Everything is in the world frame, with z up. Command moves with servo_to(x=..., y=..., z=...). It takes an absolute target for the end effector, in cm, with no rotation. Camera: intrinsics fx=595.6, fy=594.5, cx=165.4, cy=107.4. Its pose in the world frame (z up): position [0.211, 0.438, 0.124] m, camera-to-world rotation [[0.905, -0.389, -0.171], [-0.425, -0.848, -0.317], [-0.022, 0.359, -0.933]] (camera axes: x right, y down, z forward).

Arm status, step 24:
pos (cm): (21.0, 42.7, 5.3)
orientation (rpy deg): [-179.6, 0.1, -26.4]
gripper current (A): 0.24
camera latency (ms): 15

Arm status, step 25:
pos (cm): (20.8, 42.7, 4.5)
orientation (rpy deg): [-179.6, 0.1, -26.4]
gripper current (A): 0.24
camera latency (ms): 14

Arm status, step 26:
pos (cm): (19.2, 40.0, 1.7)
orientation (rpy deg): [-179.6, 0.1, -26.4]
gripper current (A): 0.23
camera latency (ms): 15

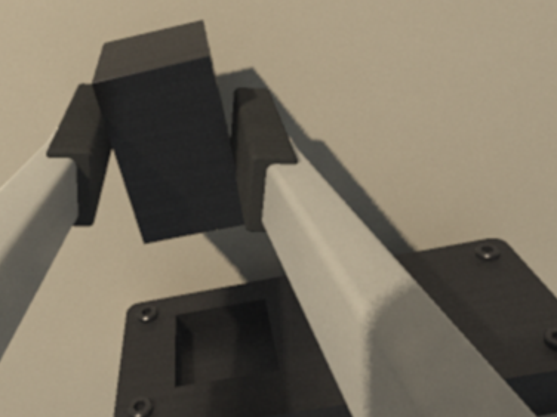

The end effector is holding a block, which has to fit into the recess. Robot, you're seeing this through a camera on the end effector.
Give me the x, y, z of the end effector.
(19.2, 40.0, 1.7)
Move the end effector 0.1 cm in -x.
servo_to(x=19.1, y=40.0, z=1.7)
